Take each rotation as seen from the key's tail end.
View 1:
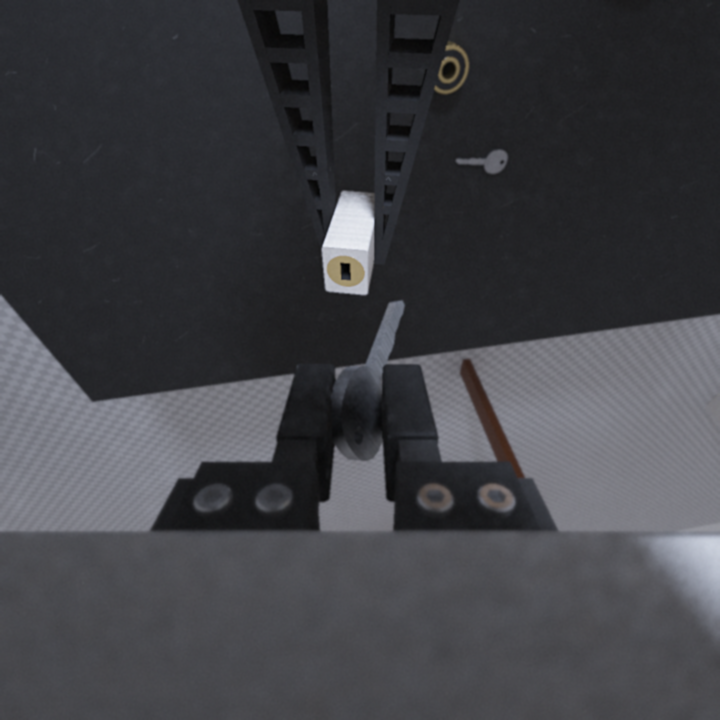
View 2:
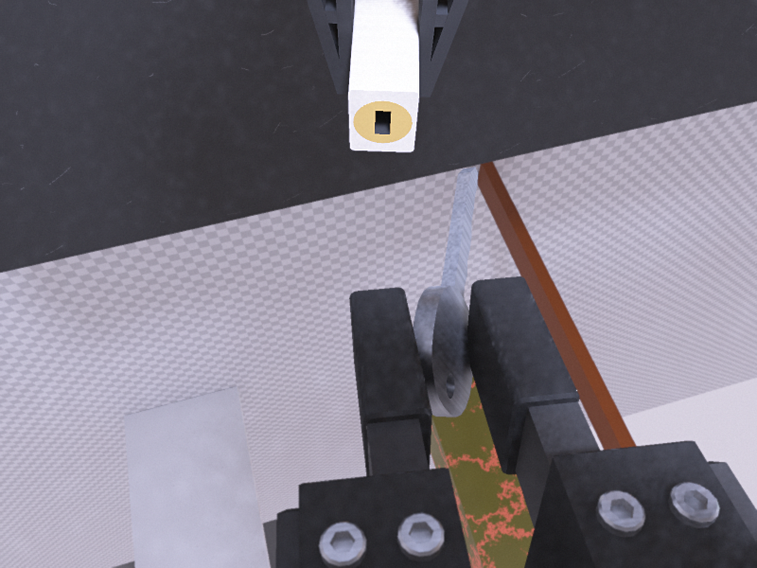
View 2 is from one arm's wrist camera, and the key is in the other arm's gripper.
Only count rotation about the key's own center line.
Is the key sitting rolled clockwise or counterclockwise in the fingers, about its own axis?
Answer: counterclockwise
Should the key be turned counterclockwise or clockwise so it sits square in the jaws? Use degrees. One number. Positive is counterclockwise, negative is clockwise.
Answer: -25
